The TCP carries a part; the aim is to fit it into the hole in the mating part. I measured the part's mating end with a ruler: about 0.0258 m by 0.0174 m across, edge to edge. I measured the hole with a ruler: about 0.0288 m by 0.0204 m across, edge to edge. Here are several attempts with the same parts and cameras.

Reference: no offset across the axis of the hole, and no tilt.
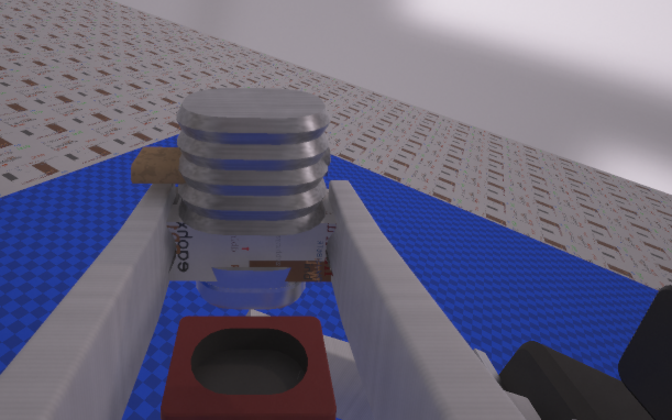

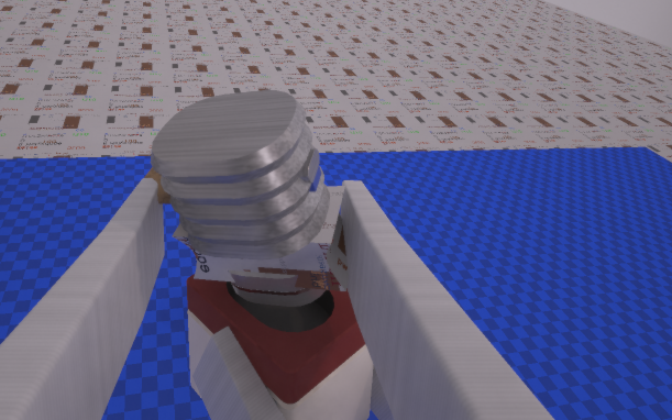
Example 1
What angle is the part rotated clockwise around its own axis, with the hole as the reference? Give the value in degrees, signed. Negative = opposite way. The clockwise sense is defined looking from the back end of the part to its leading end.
-28
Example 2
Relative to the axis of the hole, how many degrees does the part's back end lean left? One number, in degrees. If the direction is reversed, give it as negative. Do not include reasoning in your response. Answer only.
16
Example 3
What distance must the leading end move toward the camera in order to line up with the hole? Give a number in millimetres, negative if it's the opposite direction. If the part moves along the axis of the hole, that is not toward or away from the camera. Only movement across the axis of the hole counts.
0.8
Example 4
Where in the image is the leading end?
(282, 275)
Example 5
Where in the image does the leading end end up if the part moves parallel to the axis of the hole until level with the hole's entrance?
(282, 288)
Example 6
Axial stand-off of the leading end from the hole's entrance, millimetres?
3.9 mm

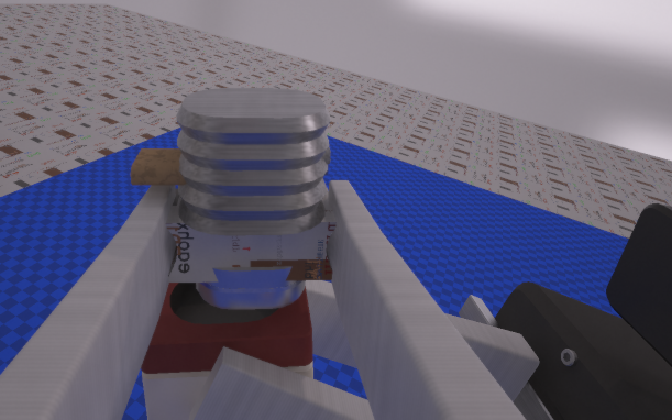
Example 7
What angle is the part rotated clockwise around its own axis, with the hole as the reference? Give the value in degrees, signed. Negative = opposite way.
-2
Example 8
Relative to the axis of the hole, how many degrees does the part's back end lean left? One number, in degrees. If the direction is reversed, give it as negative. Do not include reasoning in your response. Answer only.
-4
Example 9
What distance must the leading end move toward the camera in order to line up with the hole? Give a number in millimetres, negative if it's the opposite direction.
-4.8
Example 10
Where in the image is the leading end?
(250, 284)
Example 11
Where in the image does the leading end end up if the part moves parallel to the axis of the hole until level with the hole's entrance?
(251, 304)
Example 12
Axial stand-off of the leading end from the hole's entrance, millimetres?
5.3 mm

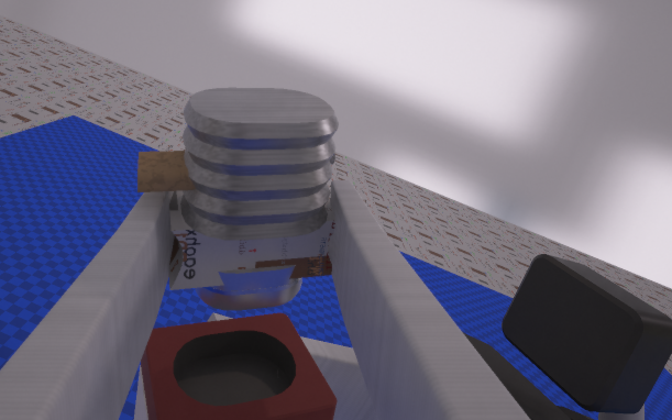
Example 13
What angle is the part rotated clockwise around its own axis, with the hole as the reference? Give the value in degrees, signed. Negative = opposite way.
7
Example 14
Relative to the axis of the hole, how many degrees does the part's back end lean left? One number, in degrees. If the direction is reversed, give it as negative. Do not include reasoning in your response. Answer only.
4
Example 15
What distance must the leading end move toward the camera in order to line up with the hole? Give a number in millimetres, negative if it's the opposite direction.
6.3
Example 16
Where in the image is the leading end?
(247, 283)
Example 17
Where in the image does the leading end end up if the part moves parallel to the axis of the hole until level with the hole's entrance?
(238, 343)
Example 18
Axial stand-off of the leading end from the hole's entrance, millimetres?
16.5 mm

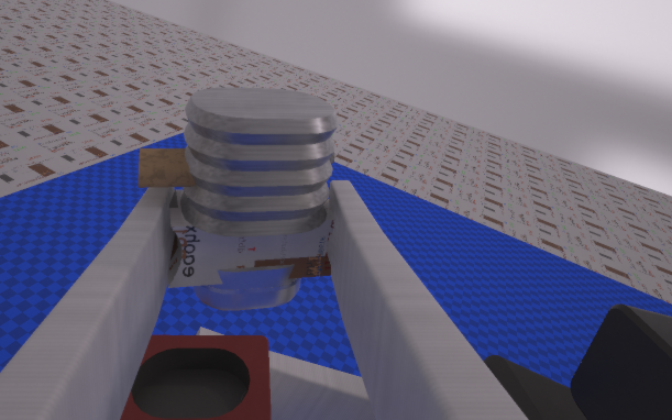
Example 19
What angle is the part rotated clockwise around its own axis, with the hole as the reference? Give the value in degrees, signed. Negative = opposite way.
-12
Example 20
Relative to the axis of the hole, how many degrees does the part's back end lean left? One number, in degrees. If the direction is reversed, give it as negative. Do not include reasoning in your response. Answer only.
-4
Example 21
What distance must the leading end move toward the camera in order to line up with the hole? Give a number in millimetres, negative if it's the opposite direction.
0.2
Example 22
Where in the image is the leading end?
(246, 284)
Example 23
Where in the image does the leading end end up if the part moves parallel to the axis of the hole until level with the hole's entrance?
(244, 375)
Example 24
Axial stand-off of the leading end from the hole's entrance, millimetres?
26.1 mm

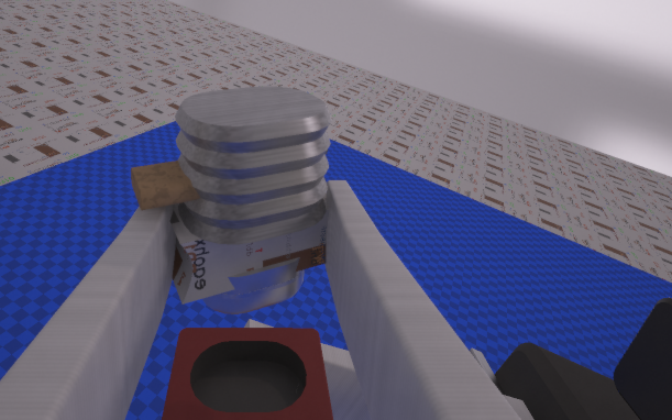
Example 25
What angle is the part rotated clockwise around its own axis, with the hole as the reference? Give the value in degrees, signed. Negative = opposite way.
-23
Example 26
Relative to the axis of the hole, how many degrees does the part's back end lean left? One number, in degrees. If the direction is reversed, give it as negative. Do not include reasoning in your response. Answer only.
0
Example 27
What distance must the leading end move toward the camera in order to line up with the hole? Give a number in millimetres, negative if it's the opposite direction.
1.9
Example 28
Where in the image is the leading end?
(251, 283)
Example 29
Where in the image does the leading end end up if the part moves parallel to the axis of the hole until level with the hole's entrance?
(249, 366)
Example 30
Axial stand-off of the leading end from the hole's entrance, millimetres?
24.9 mm
